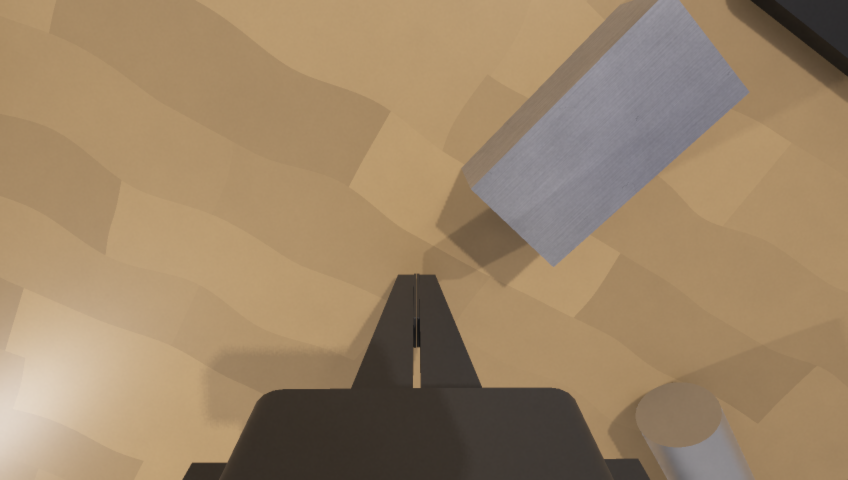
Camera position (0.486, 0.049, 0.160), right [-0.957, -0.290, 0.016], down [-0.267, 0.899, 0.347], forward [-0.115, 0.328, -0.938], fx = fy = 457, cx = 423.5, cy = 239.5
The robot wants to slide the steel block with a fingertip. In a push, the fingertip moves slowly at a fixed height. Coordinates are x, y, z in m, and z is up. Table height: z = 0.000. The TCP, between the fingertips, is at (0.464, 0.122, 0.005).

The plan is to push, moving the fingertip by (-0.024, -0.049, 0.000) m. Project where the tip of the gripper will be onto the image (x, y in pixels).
(523, 182)

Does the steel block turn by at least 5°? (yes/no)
no
